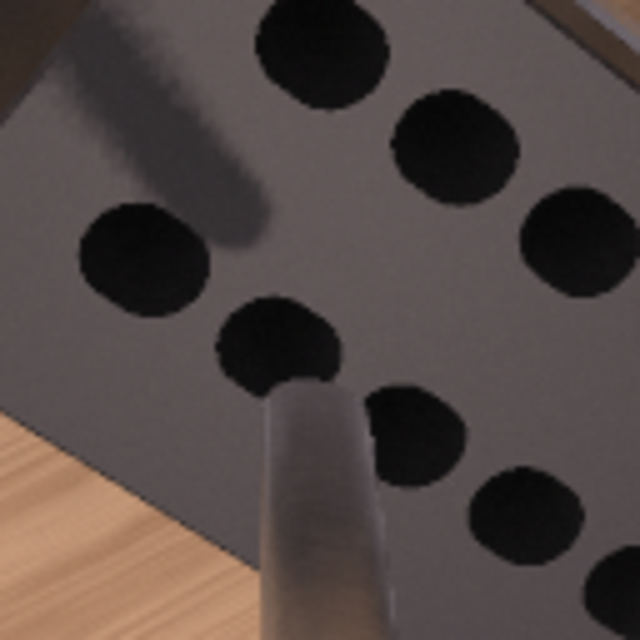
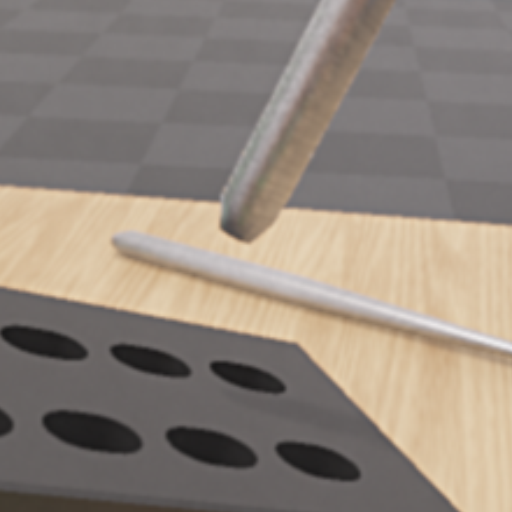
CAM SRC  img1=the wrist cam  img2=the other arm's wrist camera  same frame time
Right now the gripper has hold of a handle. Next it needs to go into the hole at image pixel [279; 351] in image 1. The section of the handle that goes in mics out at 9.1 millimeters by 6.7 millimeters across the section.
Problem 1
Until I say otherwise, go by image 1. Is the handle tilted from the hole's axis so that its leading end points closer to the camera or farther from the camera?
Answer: Farther
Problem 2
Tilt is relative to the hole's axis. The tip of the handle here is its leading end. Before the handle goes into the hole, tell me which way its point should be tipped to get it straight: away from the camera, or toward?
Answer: Toward
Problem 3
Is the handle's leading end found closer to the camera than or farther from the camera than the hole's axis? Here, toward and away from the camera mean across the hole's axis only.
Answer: Closer
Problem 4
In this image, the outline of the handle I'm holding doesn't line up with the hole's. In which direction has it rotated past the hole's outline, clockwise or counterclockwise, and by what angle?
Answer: Counterclockwise, 28°.
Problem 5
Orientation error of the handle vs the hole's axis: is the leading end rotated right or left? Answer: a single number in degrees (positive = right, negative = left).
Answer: 6
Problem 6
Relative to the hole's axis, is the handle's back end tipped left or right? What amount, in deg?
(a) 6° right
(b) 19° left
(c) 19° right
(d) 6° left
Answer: d
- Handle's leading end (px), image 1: (312, 402)
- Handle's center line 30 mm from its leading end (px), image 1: (323, 555)
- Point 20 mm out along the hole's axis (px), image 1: (316, 454)
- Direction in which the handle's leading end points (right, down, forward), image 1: [-0.02, -0.32, 0.95]
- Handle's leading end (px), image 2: (234, 236)
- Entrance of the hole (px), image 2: (151, 360)
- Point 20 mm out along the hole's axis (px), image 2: (193, 228)
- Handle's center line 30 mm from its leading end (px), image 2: (348, 20)
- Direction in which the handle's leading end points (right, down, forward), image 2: [-0.48, 0.80, 0.36]
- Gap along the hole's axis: 21.3 mm
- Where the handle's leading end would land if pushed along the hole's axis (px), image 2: (186, 377)
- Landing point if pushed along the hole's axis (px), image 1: (273, 295)
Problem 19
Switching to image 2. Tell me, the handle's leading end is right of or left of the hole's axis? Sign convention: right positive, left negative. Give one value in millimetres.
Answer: 5.6
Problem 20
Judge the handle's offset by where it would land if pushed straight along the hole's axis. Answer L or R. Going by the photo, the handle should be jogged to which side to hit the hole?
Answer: L
